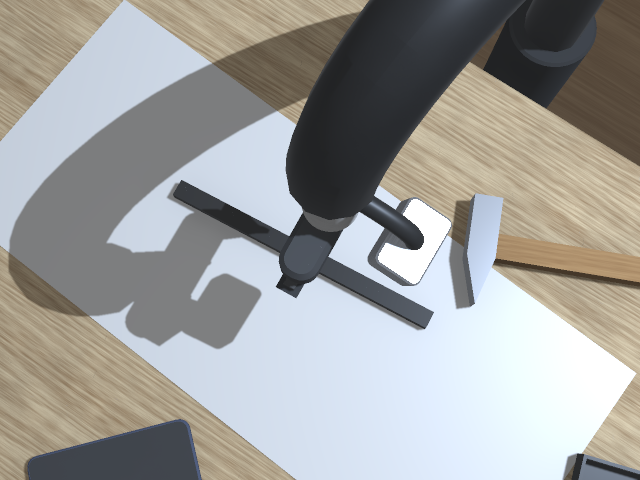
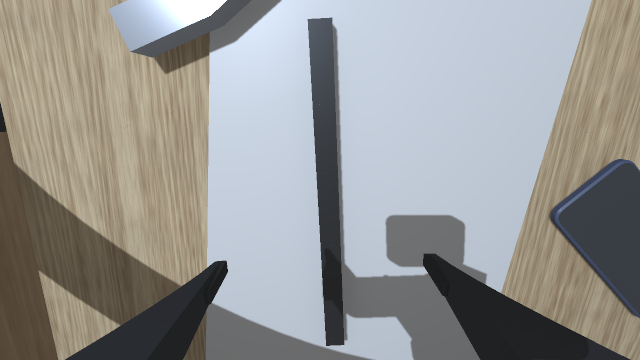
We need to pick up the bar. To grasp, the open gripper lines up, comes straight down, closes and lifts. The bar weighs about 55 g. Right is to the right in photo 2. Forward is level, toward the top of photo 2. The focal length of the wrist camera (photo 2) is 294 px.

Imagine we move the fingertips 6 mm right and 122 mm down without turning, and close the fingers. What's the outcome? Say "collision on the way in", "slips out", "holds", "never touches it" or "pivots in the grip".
never touches it
